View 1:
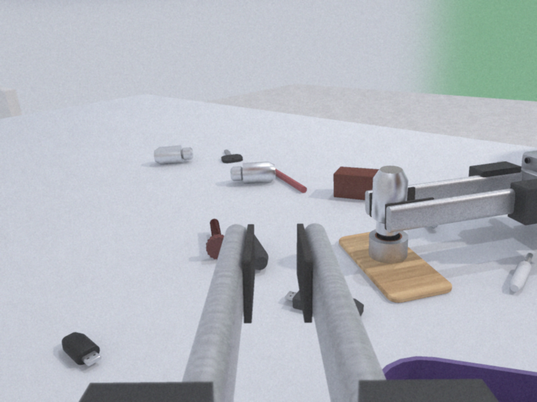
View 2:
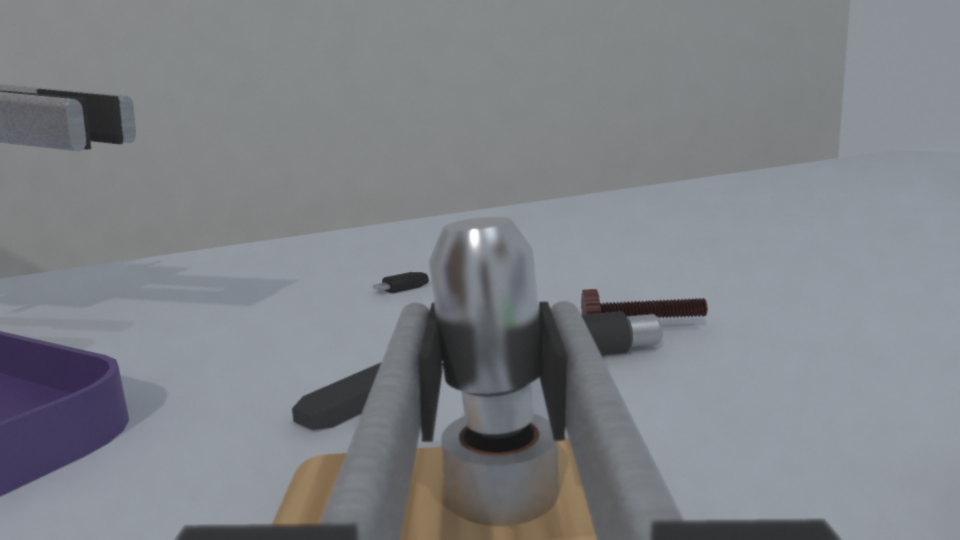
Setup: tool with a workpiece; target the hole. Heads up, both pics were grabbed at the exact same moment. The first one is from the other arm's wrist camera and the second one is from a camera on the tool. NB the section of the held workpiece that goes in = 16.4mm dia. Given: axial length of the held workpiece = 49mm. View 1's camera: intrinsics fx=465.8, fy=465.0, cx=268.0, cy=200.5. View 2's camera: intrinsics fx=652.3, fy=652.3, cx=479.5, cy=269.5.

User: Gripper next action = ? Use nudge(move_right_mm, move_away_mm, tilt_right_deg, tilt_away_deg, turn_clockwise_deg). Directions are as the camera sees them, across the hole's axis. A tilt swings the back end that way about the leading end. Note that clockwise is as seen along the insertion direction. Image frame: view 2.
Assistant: nudge(-0.5, -0.8, 3, 0, 0)
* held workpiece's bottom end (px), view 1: (387, 233)
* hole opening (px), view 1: (388, 235)
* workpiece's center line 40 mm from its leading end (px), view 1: (390, 181)
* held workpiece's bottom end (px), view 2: (500, 426)
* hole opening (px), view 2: (499, 434)
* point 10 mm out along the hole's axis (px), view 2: (497, 395)
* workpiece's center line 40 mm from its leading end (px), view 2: (481, 263)
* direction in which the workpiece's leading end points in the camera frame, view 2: [0.11, 0.96, 0.24]
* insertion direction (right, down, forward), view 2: [0.05, 0.97, 0.24]
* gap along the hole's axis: 1.8 mm
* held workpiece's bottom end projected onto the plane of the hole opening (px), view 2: (500, 433)
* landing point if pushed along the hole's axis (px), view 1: (387, 235)
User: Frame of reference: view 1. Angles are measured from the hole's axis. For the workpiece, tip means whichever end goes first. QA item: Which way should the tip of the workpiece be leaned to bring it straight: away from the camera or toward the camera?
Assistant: The tip should be leaned 3° toward the camera.
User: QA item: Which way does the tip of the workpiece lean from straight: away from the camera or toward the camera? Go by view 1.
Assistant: The tip leans 3° away from the camera.
